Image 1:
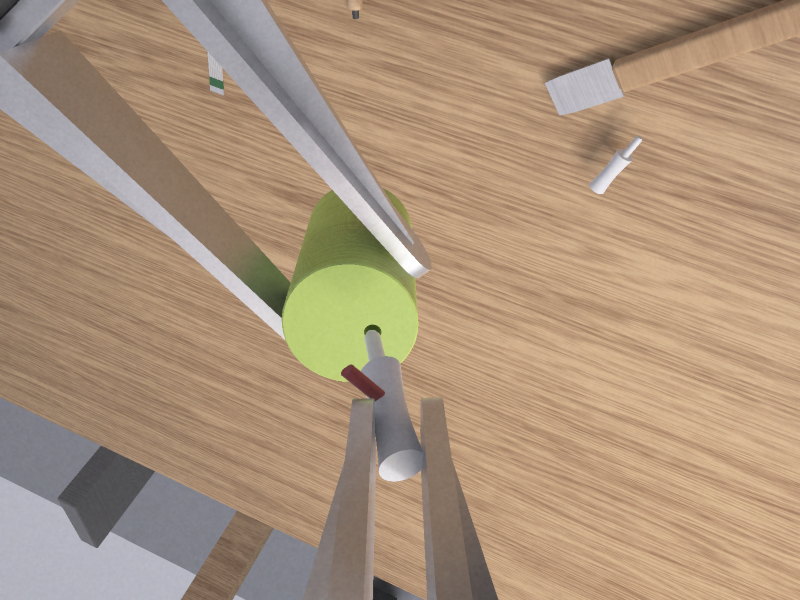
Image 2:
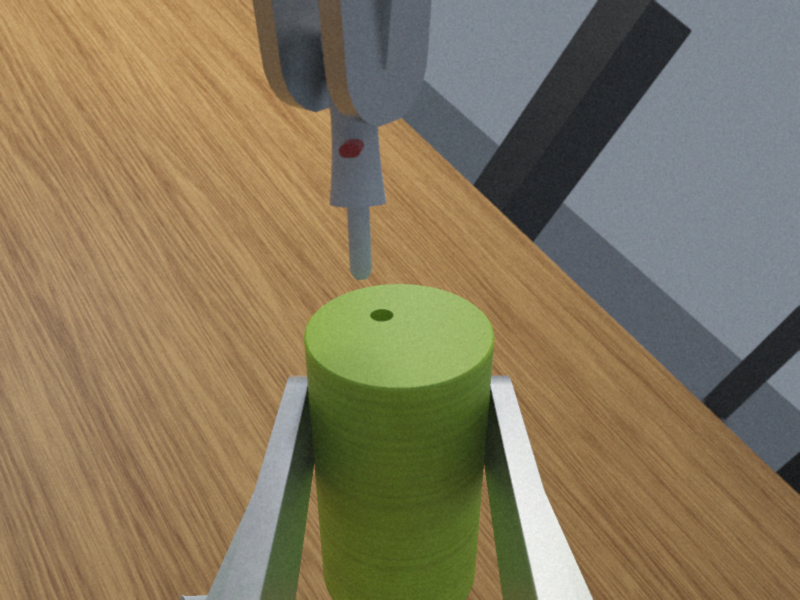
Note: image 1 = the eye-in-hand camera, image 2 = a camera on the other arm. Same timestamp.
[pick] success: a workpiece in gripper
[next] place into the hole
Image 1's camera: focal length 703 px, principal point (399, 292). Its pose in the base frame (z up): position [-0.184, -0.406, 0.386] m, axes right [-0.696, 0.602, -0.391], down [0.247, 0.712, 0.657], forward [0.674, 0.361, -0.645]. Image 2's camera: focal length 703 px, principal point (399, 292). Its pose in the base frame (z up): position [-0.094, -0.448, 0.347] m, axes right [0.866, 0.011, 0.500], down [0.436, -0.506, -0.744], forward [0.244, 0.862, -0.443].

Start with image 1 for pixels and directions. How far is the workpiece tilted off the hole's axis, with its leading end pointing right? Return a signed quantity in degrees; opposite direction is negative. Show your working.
Leading end at (371, 333)
30 mm back along its center line: (395, 435)
If it were straight, that would be at (367, 415)
The difference has a component of 29.4 px right
At about 5.39 px/mm, that's 29.4 / 5.39 = 5.5 mm
Its rear end leans asin(5.5 / 30) = 11° that way, so its leading end points left
Final answer: -11
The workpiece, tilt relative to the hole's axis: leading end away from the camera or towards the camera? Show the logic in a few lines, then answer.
Leading end at (371, 333)
30 mm back along its center line: (395, 435)
If it were straight, that would be at (367, 415)
The difference has a component of 21.7 px away from the camera
At about 4.37 px/mm, that's 21.7 / 4.37 = 5.0 mm
Its rear end leans asin(5.0 / 30) = 10° that way, so its leading end points towards the camera
Final answer: towards
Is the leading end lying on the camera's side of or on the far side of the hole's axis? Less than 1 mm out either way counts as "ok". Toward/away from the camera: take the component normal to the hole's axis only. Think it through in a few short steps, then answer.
Image 1: leading end at (371, 333), hole at (372, 332)
Image 2: leading end at (361, 278), hole at (381, 315)
Let g be the gap along the axis, d the offset away from image 1's camera, and s the offset to the right in image 1
s ≈ -0.3 mm
In image 1 it looks 0.4 mm out along the axis: 0.5 g + 0.87 d = 0.4
In image 2 it looks 6.1 mm out along the axis: 0.85 g + 0.39 d + 0.36 s = 6.1
Solving: g = 9.6 mm, d = -5.1 mm
Final answer: camera's side
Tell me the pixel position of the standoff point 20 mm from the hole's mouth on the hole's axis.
(370, 379)
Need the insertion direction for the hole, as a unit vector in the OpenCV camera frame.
[-0.01, -0.45, 0.90]
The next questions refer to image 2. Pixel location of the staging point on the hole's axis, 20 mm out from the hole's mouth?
(380, 210)
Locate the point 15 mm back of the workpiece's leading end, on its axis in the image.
(357, 186)
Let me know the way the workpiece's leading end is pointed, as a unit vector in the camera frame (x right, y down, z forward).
[0.03, 0.96, 0.28]
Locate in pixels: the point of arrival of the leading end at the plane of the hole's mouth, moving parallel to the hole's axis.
(362, 327)
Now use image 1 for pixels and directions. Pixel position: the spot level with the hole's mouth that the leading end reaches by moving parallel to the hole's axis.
(372, 313)
